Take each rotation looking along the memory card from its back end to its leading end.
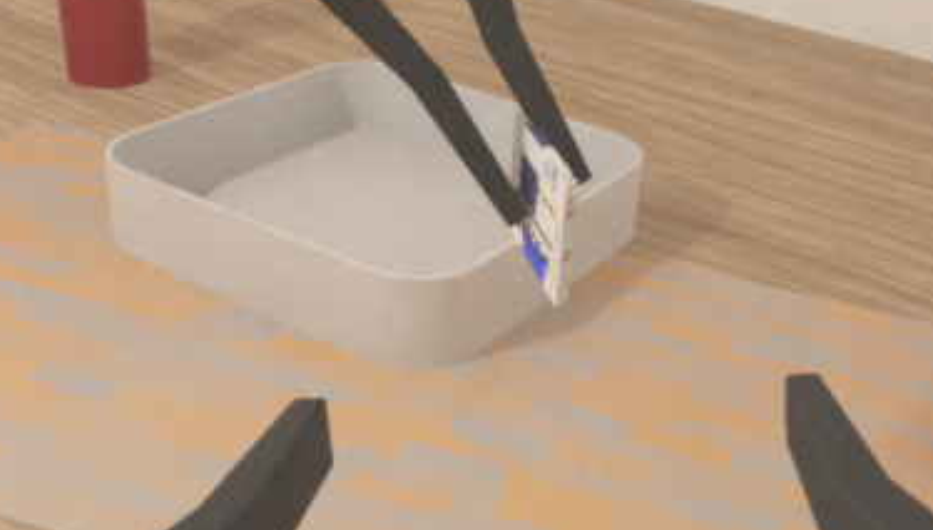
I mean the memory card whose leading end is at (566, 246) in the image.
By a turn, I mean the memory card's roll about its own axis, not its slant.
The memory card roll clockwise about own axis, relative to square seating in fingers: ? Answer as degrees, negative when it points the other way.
-30
